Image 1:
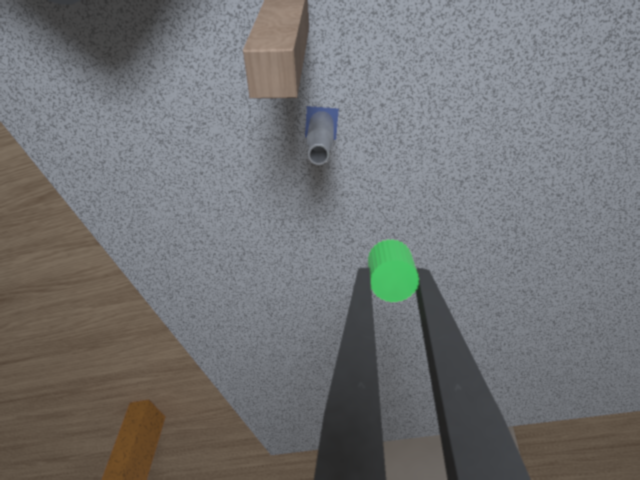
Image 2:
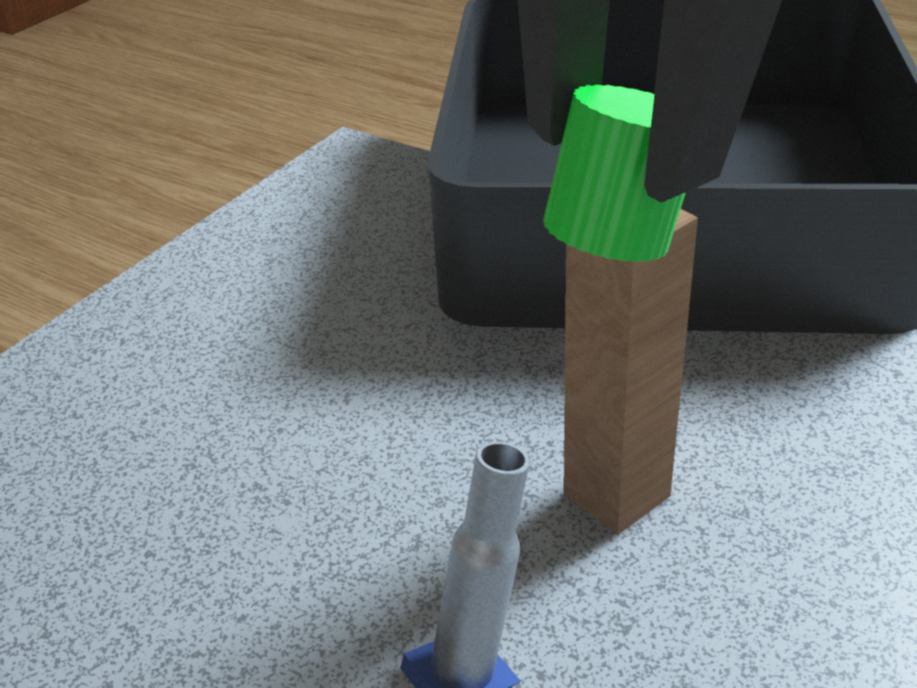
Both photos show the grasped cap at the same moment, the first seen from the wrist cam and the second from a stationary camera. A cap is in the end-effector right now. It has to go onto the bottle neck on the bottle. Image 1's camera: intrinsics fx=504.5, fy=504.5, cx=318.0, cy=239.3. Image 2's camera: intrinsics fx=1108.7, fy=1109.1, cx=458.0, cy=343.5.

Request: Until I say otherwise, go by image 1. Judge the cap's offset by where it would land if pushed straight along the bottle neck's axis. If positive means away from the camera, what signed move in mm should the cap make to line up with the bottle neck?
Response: -22 mm
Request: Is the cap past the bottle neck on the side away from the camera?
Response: Yes
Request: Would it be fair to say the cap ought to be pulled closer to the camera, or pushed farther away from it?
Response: pulled
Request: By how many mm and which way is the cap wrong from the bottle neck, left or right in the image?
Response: 27 mm right
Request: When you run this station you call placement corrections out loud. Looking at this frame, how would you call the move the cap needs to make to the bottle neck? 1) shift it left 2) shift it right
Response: 1
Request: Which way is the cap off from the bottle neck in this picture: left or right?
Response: right
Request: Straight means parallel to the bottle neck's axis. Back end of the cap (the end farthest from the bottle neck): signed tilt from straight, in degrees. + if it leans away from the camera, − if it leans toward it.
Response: -3.9°
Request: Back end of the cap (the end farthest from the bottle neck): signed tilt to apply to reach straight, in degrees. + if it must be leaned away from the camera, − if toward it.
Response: 3.9°
